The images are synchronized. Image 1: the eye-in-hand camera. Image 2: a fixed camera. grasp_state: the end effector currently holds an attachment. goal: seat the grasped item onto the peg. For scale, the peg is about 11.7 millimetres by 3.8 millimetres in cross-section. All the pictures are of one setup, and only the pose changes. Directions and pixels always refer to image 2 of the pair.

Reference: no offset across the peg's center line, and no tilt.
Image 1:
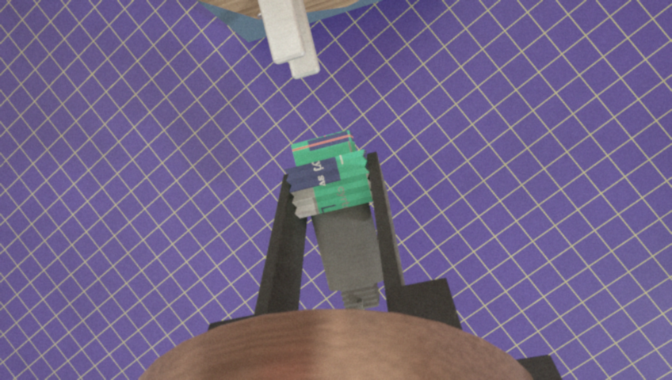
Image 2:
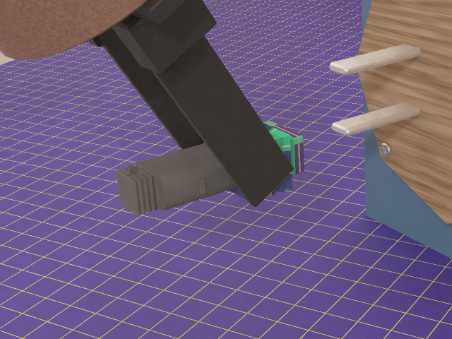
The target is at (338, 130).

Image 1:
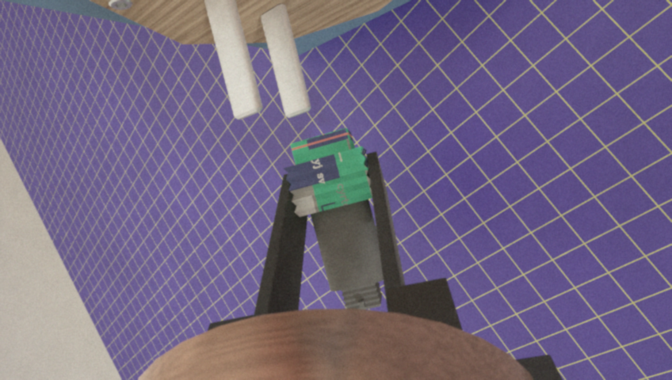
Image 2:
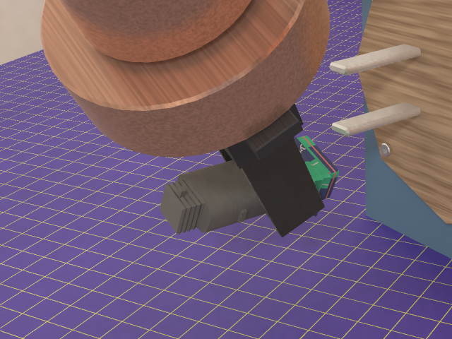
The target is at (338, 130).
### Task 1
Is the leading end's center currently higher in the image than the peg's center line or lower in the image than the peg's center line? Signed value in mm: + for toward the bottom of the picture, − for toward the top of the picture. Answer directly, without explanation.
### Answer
11.7
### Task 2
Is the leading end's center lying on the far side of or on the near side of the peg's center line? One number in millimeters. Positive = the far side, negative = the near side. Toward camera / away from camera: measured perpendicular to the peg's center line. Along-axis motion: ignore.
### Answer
8.0
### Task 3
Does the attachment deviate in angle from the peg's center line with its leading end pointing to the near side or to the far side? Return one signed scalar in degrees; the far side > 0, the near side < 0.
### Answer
3
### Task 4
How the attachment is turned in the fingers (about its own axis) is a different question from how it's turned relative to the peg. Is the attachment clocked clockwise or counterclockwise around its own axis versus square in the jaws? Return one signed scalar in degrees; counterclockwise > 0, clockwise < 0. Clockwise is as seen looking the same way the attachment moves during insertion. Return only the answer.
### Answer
0
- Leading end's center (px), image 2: (318, 166)
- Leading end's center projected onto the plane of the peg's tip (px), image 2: (336, 160)

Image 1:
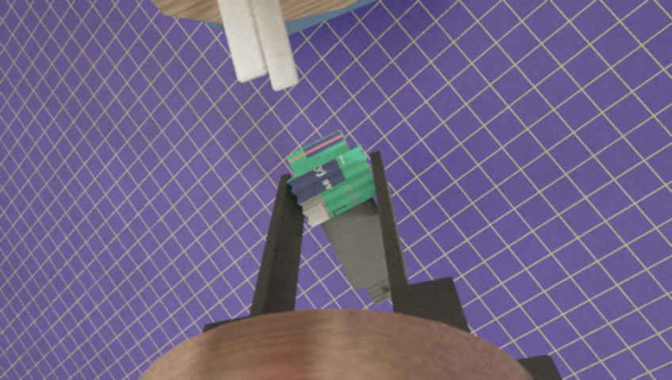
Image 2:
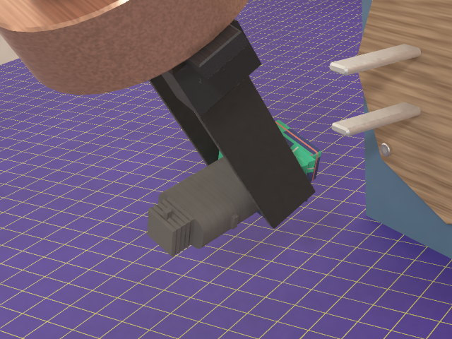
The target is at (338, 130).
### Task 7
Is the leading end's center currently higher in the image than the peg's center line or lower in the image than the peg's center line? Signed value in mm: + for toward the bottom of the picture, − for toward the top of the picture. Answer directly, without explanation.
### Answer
2.4
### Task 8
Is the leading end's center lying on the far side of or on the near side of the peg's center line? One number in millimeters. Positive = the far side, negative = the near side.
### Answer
-4.5
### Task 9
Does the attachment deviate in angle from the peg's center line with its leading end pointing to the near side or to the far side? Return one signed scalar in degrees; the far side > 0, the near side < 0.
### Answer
6
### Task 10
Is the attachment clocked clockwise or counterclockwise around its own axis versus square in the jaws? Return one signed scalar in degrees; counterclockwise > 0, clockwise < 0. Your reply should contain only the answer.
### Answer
-13
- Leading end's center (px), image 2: (297, 148)
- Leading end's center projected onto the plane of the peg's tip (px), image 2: (346, 134)

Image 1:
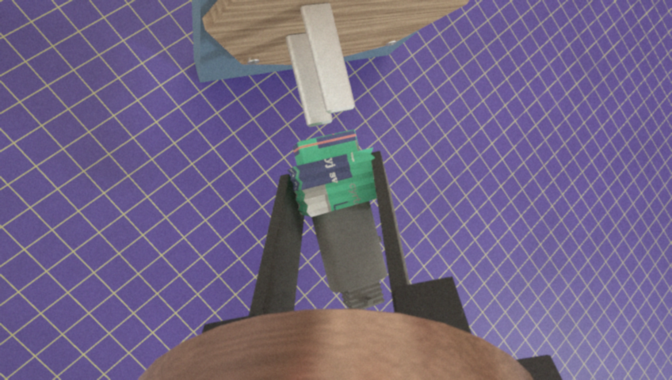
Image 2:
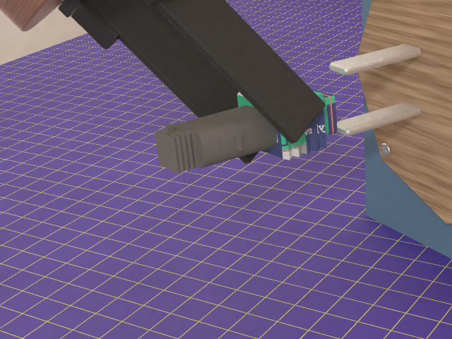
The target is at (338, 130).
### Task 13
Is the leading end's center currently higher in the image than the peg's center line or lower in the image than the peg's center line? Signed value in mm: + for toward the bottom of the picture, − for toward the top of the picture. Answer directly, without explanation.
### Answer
-10.4
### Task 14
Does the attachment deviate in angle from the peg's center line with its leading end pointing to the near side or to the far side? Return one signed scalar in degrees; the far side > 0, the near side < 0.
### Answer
0
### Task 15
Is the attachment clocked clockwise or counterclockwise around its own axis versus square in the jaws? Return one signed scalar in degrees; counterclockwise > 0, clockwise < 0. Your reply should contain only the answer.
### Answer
-24
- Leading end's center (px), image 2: (318, 109)
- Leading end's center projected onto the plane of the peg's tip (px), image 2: (332, 105)

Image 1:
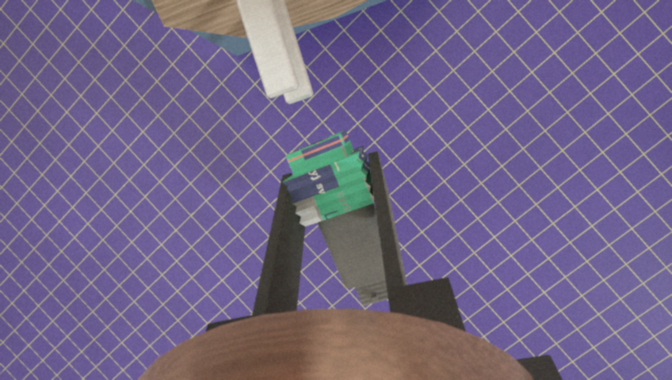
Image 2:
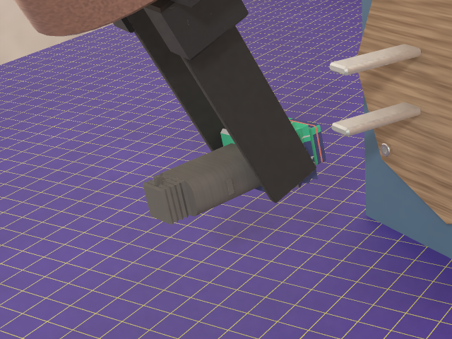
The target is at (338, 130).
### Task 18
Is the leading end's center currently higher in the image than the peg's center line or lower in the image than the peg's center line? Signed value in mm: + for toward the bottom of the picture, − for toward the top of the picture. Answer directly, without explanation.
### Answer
-0.8
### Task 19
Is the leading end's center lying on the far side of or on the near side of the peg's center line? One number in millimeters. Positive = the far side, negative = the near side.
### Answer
-1.7
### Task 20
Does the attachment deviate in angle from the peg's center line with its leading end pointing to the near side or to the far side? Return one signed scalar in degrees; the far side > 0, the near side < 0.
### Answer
2
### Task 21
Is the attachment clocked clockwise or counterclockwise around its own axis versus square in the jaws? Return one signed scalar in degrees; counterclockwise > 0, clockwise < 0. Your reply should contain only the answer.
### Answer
5
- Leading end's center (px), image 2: (304, 138)
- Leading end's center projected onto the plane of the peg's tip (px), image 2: (340, 127)
